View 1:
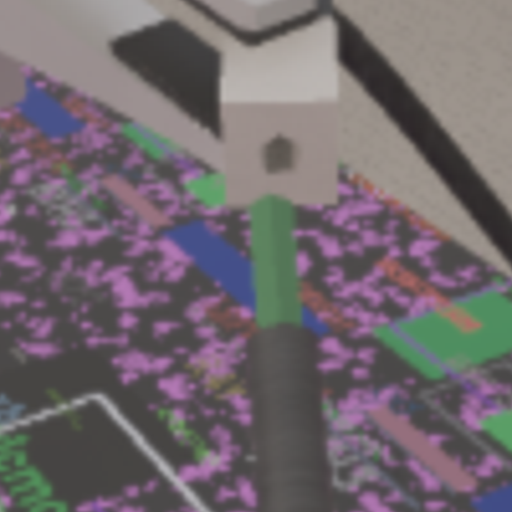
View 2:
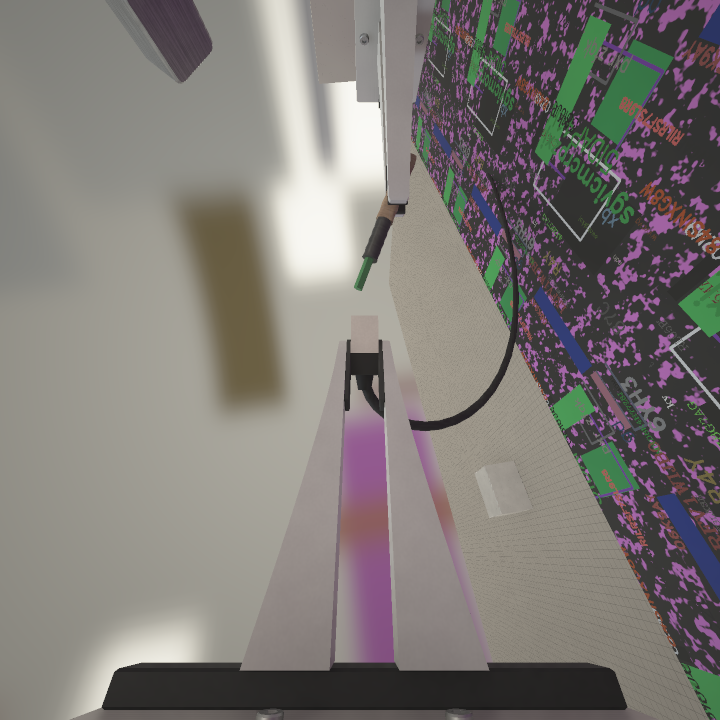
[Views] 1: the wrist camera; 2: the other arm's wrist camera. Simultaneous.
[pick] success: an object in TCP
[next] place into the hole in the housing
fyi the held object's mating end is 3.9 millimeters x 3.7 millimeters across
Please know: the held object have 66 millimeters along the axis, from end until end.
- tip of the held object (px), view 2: (358, 289)
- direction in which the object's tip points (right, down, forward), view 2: [-0.34, 0.93, -0.12]
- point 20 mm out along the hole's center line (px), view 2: (364, 271)
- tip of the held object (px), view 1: (270, 206)
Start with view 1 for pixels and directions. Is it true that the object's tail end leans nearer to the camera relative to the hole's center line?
no
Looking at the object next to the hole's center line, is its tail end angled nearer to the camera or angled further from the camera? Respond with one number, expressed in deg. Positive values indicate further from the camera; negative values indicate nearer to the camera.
20
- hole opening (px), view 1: (280, 155)
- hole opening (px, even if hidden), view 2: (364, 318)
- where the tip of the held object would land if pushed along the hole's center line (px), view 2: (358, 317)
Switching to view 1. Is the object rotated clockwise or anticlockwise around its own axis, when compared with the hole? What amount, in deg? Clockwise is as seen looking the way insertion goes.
Can't tell exactly from this view: probably between 13° clockwise and 16° anticlockwise. I'd look again from closer, or from another side.
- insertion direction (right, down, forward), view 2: [0.00, 1.00, -0.07]
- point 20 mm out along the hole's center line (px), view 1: (281, 284)
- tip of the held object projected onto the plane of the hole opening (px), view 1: (270, 130)
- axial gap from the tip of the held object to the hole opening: 12.2 mm
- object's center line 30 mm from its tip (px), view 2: (382, 226)
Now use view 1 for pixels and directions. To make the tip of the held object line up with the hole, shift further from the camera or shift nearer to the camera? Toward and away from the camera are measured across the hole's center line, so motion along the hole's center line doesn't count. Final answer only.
further
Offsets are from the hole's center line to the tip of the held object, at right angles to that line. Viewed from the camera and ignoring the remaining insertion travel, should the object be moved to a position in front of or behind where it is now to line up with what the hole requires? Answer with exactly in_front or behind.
behind
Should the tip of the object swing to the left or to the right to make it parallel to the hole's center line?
right
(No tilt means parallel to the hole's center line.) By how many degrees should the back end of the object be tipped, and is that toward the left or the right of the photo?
4°, toward the left.
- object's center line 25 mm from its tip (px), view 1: (290, 458)
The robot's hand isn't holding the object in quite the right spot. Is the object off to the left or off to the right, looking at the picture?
It's off to the left.
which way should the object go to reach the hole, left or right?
right
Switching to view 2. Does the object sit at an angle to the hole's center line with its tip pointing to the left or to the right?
left
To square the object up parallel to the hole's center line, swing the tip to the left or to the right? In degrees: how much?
right, 20°
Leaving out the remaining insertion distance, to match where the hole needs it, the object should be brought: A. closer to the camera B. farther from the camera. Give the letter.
B
